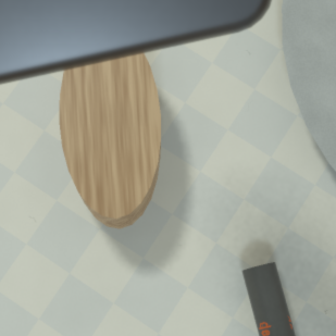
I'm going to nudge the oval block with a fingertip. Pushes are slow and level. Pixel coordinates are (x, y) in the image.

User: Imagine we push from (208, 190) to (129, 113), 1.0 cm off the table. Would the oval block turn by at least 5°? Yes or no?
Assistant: Yes
